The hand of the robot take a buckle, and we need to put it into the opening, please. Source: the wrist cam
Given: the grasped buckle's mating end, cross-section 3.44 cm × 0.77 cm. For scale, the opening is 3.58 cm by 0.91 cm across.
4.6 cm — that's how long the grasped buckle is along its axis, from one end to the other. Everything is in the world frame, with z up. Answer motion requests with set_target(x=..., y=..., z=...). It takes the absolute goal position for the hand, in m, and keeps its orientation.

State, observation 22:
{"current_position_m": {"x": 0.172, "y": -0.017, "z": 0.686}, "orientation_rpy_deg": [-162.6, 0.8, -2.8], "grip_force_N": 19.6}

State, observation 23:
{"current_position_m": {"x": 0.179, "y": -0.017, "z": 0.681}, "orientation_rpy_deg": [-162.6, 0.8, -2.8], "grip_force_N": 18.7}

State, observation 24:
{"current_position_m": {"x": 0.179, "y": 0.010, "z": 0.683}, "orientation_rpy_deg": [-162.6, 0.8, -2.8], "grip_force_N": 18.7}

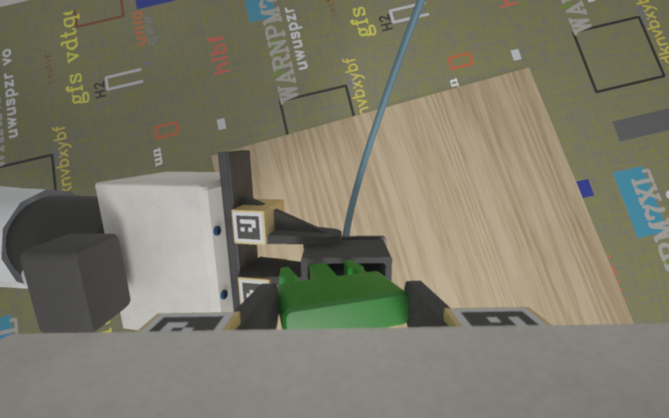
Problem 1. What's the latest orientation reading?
[-162.6, 0.8, -2.8]

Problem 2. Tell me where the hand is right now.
{"x": 0.179, "y": 0.010, "z": 0.683}

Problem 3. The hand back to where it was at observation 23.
set_target(x=0.179, y=-0.017, z=0.681)

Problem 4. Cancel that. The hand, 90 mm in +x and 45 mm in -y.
set_target(x=0.269, y=-0.035, z=0.683)
